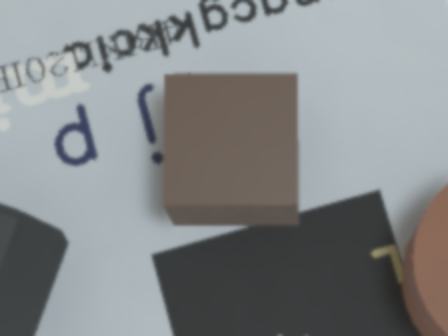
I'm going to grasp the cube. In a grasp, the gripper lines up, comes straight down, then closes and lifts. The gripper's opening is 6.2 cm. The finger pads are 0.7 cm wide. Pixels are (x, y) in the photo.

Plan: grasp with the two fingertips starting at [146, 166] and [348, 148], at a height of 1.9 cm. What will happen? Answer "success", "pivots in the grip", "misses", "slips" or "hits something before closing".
success
